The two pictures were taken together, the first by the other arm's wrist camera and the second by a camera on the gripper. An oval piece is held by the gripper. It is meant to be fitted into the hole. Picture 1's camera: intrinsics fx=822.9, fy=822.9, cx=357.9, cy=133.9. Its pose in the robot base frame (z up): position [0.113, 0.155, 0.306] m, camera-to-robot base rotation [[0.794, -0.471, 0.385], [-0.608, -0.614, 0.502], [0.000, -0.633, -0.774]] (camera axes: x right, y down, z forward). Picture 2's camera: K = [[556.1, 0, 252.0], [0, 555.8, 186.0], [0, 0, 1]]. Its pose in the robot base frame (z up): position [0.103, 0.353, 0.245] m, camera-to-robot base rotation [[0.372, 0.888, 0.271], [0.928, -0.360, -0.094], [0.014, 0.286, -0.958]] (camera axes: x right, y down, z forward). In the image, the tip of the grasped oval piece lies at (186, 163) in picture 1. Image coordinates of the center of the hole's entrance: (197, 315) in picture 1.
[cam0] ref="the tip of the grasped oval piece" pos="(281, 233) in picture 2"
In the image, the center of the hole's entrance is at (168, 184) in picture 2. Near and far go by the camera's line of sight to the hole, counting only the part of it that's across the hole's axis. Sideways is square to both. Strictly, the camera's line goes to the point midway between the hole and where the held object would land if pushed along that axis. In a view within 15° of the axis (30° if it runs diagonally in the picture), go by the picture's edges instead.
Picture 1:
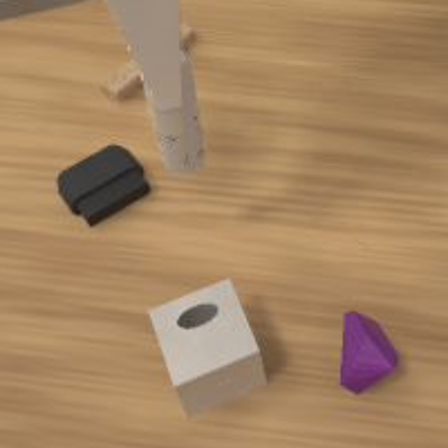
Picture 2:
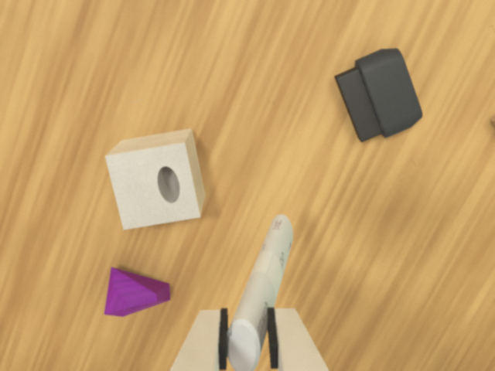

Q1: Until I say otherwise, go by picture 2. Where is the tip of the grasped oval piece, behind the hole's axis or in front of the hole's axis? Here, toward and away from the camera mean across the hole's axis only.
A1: Behind
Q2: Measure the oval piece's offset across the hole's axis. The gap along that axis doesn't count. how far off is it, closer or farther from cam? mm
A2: farther, 1.6 mm
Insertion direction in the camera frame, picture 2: [-0.01, -0.29, 0.96]
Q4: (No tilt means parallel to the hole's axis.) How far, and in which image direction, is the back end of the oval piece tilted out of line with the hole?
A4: 11° to the left
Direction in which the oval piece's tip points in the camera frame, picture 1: [-0.09, 0.48, 0.87]
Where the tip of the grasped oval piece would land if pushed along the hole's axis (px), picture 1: (200, 216)
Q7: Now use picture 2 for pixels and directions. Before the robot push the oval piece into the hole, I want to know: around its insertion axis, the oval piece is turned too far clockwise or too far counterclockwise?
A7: Too far clockwise
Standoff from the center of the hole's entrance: 35.0 mm
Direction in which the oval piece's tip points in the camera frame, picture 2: [0.18, -0.32, 0.93]
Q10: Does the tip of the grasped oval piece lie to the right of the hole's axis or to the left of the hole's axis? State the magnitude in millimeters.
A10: Right, 43.9 mm
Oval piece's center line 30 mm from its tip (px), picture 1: (177, 123)
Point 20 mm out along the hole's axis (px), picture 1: (189, 289)
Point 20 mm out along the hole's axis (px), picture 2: (161, 200)
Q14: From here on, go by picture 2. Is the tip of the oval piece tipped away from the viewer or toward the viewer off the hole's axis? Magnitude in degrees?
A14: Toward, 4°
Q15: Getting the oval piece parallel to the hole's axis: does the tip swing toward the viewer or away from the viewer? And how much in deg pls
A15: Away, 4°
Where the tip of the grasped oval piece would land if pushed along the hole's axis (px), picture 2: (276, 202)
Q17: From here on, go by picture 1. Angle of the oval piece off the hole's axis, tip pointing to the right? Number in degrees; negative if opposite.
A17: -1
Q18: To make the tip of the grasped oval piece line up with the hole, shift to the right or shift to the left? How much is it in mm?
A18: Left, 11.3 mm
